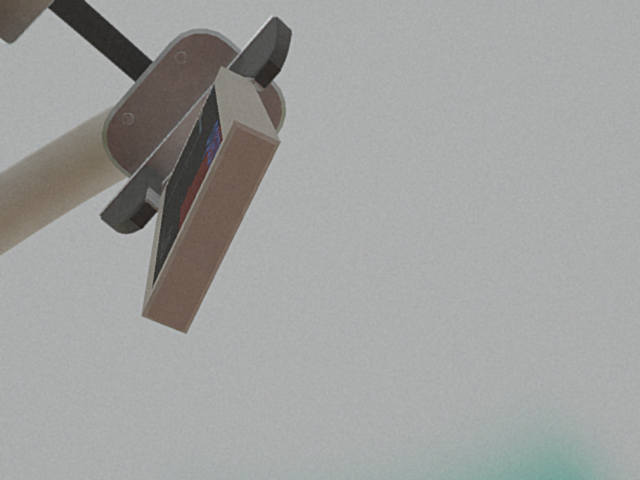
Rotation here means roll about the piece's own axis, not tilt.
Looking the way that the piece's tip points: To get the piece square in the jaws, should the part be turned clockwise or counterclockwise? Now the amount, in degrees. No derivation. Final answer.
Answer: 16° counterclockwise

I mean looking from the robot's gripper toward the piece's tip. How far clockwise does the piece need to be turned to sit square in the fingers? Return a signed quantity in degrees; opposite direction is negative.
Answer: -16

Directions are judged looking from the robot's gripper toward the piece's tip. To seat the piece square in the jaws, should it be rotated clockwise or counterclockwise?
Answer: counterclockwise

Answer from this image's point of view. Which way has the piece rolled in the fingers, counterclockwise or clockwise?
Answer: counterclockwise
